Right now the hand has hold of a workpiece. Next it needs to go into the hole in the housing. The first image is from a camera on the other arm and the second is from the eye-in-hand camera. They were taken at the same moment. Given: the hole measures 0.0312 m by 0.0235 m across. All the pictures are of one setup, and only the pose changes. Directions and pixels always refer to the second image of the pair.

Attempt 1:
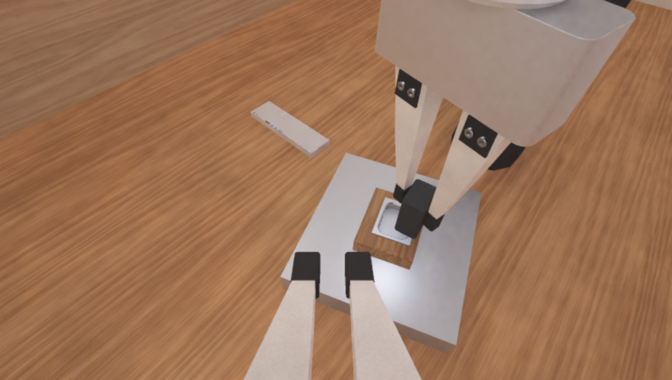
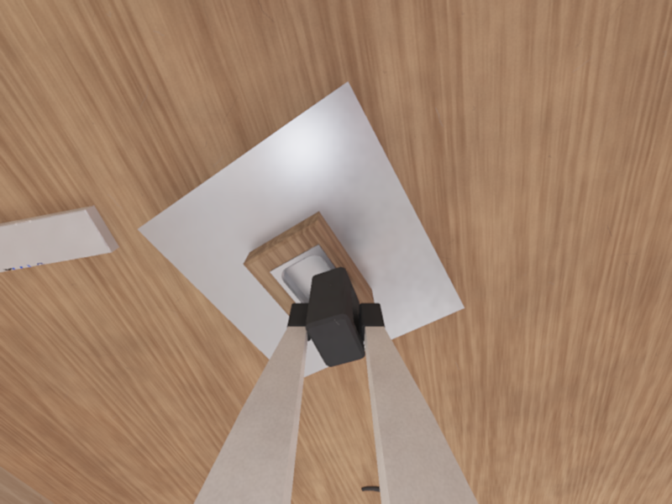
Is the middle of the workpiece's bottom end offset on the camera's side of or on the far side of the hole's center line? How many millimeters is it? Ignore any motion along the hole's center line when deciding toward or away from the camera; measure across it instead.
camera's side, 2.8 mm
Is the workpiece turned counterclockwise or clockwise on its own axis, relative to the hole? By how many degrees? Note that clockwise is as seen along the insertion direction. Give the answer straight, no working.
clockwise, 10.9°
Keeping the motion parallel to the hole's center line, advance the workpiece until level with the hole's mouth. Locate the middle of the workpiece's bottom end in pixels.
(336, 281)

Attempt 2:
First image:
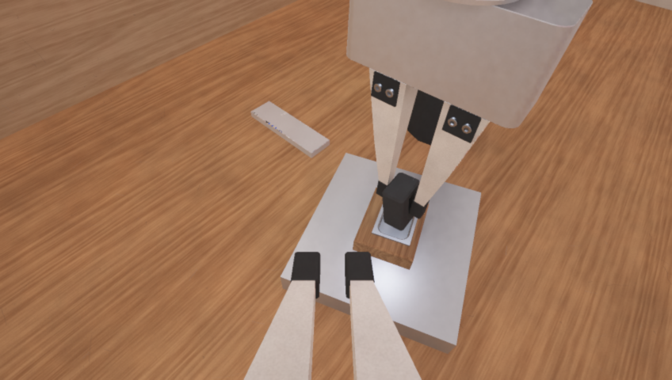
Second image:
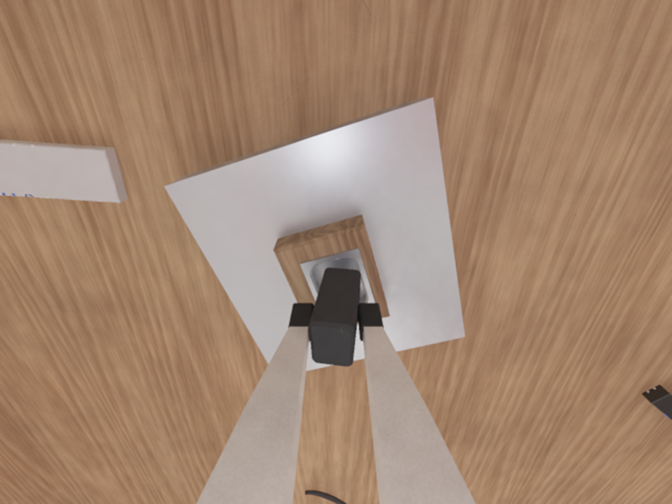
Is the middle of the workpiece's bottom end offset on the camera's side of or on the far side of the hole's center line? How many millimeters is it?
camera's side, 2.5 mm
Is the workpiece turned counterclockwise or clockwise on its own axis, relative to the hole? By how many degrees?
clockwise, 17.0°
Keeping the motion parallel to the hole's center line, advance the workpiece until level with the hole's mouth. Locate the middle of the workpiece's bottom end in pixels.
(342, 282)

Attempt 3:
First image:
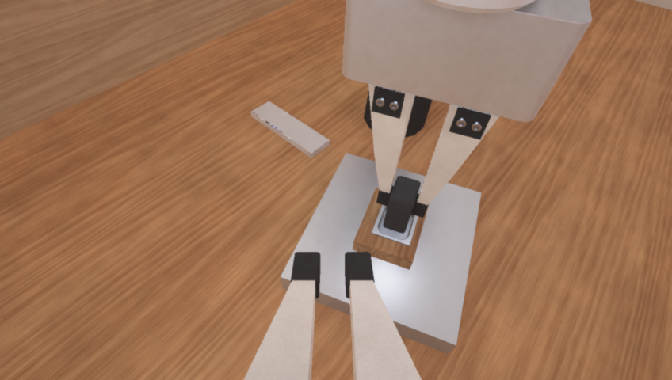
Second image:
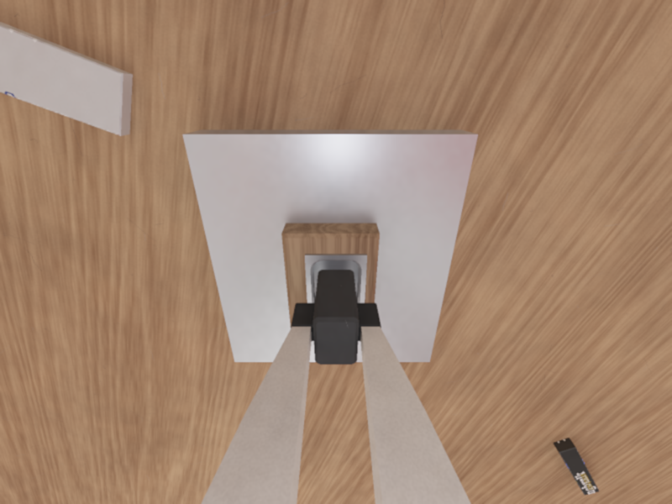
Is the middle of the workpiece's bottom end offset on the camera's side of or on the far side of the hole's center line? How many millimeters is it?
0.0 mm
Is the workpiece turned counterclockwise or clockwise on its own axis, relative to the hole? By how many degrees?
0.0°
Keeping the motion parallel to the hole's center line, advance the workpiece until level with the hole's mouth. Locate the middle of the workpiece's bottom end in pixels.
(335, 287)

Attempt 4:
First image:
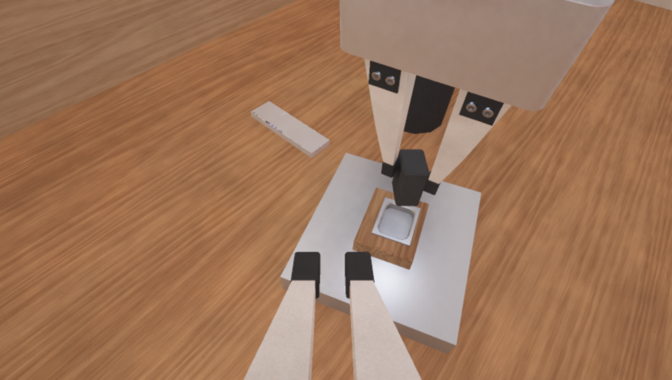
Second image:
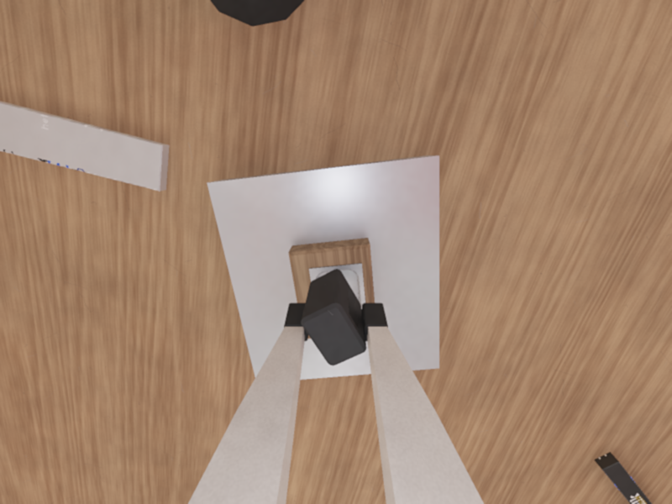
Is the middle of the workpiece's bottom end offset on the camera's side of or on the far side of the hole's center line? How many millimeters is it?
camera's side, 11.4 mm
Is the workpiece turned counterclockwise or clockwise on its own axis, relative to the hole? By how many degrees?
counterclockwise, 22.6°
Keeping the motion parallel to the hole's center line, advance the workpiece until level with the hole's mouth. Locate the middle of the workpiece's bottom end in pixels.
(336, 278)

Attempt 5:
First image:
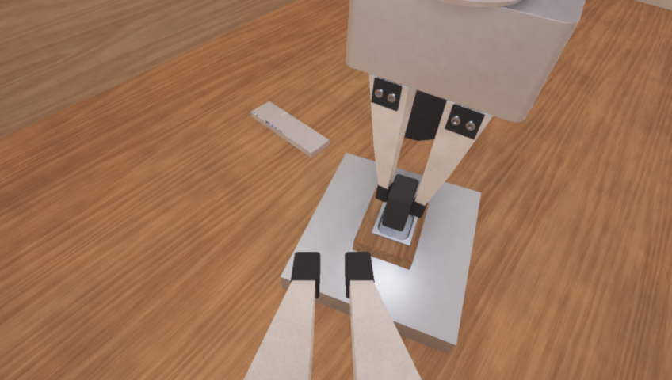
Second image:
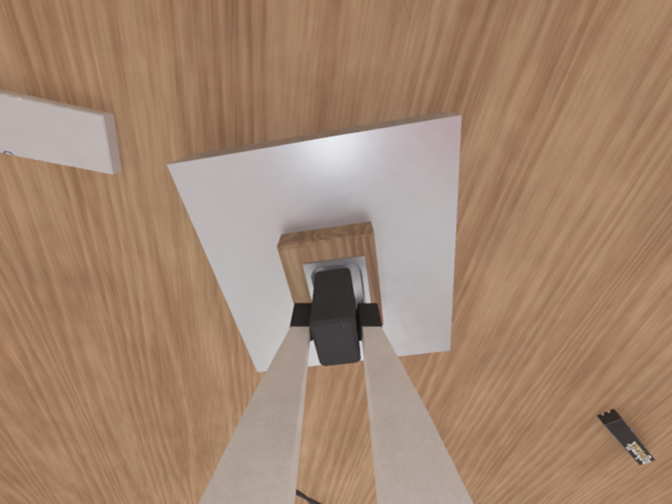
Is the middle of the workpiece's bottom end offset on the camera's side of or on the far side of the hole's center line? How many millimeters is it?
camera's side, 2.0 mm
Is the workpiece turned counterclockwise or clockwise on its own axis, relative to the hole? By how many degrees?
0.0°
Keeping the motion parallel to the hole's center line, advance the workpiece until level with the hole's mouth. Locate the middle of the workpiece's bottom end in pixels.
(335, 288)
